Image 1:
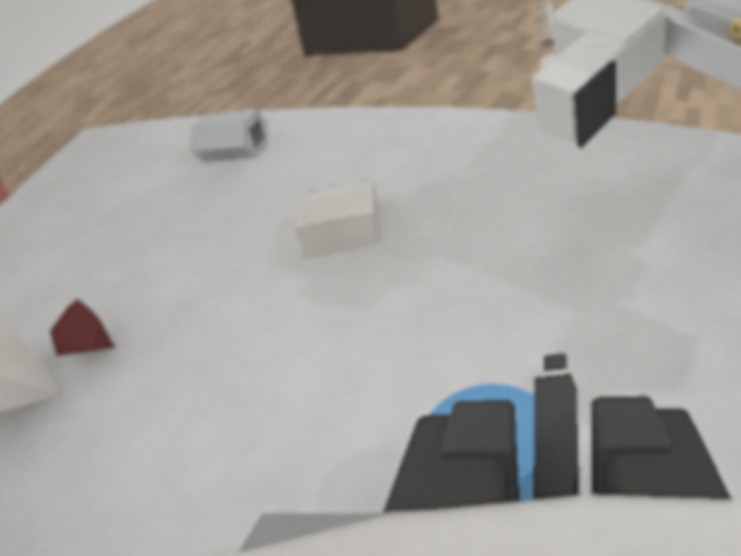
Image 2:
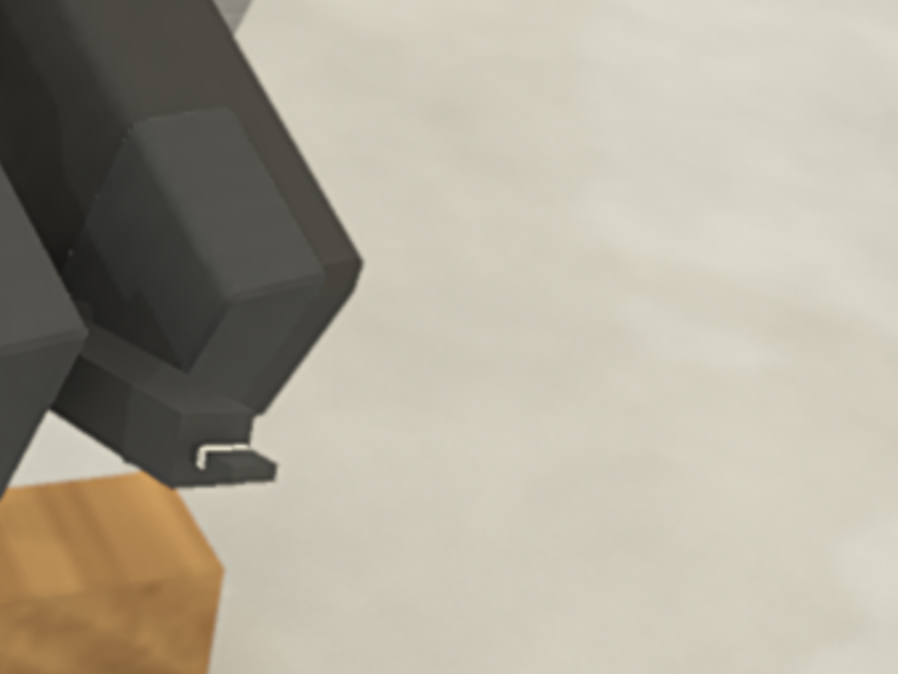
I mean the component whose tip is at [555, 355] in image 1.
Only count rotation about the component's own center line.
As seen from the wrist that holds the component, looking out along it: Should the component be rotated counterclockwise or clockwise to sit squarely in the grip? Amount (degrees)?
12° clockwise

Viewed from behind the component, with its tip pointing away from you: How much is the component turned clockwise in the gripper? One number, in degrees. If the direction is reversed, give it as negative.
-12

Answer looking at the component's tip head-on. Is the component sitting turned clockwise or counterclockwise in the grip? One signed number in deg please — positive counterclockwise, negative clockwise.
-12

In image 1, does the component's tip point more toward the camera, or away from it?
Away
